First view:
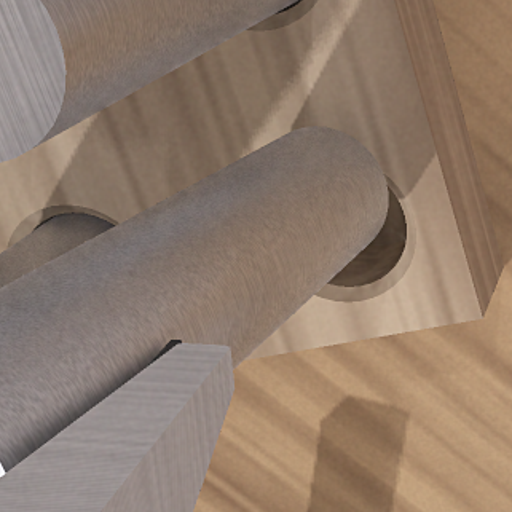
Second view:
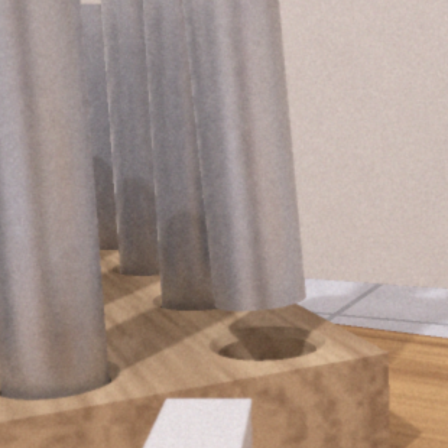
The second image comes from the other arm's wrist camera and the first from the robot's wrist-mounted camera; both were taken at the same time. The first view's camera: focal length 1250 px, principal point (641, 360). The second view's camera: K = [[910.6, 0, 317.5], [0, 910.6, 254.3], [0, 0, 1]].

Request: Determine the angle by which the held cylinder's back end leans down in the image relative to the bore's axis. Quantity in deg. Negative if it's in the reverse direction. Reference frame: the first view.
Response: -3.9

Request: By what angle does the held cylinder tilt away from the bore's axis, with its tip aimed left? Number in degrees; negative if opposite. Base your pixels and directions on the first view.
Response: -2.7

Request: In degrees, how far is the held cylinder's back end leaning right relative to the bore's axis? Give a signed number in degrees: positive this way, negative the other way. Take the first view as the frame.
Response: -2.7

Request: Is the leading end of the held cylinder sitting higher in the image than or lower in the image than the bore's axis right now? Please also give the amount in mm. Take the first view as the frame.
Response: Higher, 8.6 mm

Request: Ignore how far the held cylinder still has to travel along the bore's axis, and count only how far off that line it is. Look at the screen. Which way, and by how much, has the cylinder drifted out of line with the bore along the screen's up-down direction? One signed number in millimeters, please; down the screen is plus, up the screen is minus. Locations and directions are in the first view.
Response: -8.6 mm
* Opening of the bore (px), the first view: (338, 229)
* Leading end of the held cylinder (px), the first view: (323, 193)
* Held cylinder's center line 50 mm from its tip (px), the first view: (185, 291)
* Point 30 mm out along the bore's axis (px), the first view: (283, 298)
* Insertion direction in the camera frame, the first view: [0.04, -0.42, 0.90]
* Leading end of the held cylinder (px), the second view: (260, 300)
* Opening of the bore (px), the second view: (267, 342)
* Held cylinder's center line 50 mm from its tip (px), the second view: (238, 79)
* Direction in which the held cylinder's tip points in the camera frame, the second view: [0.09, 0.99, 0.15]
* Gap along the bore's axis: 7.4 mm
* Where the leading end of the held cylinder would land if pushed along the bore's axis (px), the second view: (261, 331)
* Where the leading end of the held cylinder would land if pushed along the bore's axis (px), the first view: (335, 179)
